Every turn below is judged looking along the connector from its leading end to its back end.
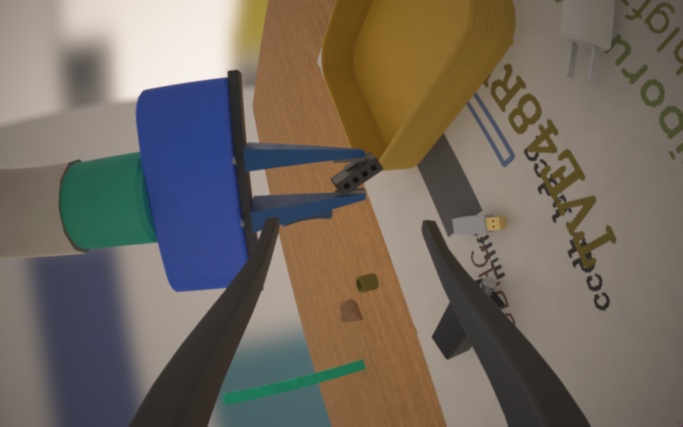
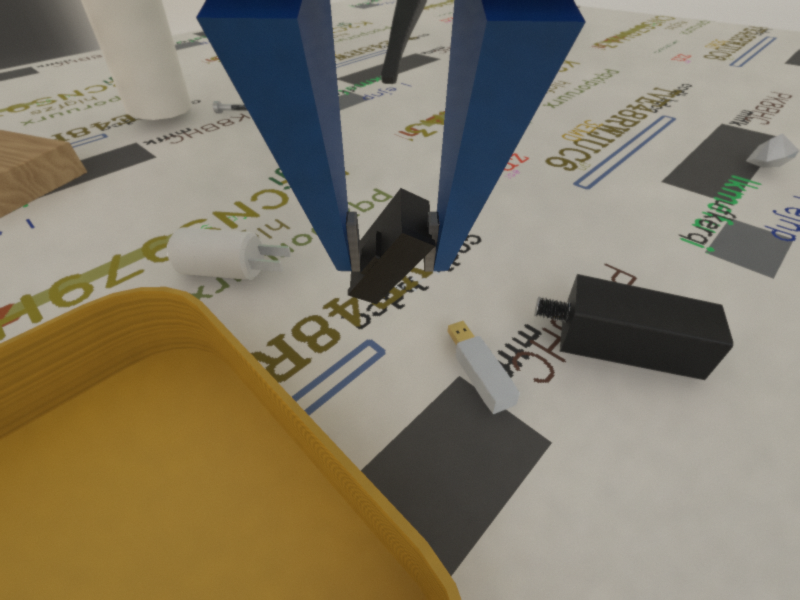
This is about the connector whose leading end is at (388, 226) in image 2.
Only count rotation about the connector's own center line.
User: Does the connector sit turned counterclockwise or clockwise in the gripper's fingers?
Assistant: Counterclockwise

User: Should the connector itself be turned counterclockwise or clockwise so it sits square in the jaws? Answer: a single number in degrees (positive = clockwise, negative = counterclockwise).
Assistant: 30
